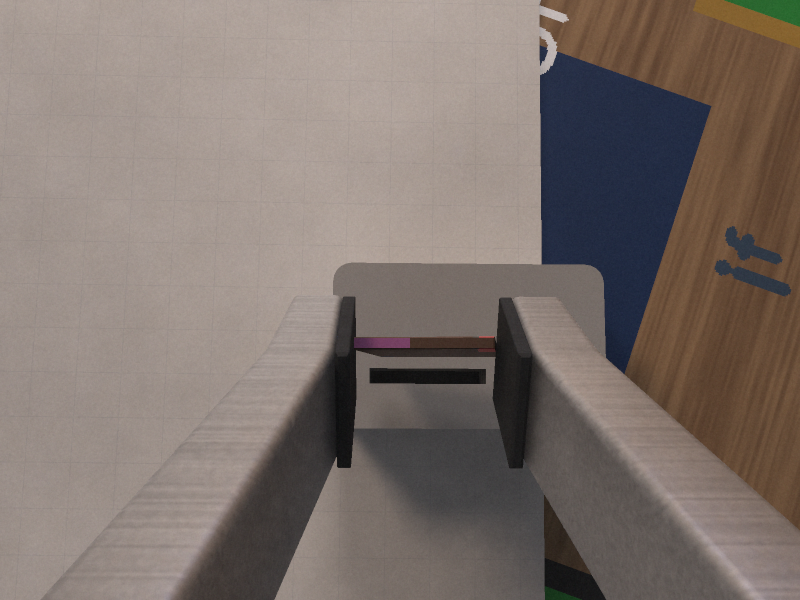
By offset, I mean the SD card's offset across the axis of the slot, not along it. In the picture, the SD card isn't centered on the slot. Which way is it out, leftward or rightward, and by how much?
Rightward, 2 mm
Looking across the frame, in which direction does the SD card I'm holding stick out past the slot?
To the right.
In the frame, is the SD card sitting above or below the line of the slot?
Above
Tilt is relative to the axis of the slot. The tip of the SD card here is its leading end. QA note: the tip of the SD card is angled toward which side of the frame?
Right
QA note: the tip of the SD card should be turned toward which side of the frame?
Left
